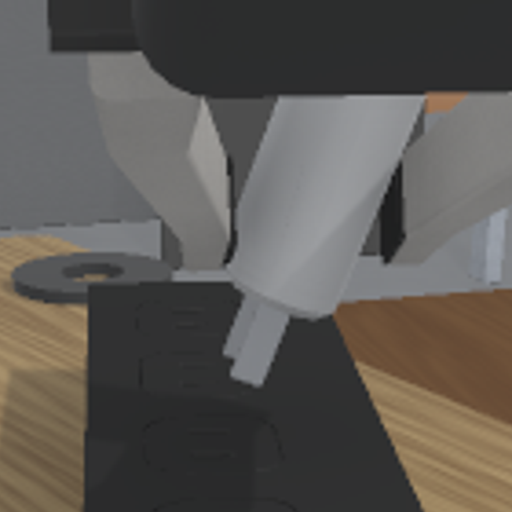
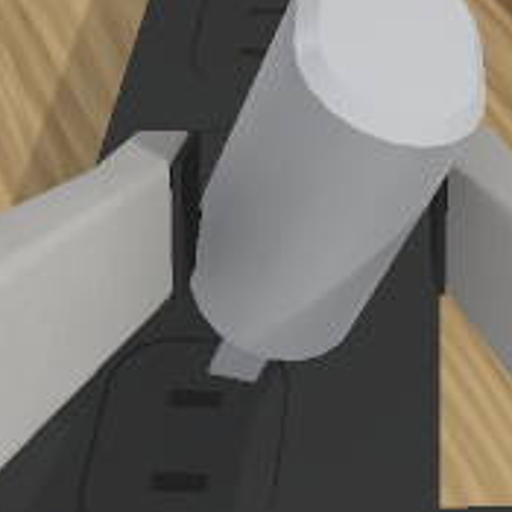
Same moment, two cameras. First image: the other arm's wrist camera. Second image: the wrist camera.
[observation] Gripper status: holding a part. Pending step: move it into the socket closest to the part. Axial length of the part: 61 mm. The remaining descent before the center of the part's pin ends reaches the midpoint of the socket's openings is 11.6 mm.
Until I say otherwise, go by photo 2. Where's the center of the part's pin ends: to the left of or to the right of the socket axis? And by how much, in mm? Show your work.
Tip at (236, 333), socket at (187, 437)
Gap along the axis ≈ 11.6 mm
Pushed straight in, it lands at (241, 383)
Its miss has a component of 61.0 px to the right
Scale that way ≈ 7.29 px/mm
Offset = 61.0 / 7.29 = 8.4 mm
Answer: Right, 8.4 mm

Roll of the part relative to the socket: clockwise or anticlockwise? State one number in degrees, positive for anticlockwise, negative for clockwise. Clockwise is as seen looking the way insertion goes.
3

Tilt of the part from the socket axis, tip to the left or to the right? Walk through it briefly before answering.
Tip at (236, 333)
50 mm back along its center line: (363, 93)
If it were straight, that would be at (206, 61)
The difference has a component of 149.3 px to the right
At about 8.78 px/mm, that's 149.3 / 8.78 = 17.0 mm
Its upper end leans asin(17.0 / 50) = 20° that way, so its tip points to the left
Answer: Left

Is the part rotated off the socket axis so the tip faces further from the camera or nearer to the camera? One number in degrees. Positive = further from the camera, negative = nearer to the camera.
7

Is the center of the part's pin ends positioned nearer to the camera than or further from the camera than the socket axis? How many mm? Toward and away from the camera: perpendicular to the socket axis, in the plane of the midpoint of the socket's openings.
Further, 6.8 mm

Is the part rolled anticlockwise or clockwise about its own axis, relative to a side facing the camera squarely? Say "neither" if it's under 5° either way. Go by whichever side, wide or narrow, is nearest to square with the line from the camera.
Anticlockwise

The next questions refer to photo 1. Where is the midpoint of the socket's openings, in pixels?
(211, 443)

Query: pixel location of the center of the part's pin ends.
(241, 370)

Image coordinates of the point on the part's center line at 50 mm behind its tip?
(343, 114)

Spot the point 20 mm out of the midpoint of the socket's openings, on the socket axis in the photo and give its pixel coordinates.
(211, 340)

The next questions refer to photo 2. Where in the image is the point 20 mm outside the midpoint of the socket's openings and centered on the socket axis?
(173, 348)

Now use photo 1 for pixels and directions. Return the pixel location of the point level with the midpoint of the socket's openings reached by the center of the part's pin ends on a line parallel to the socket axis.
(240, 427)
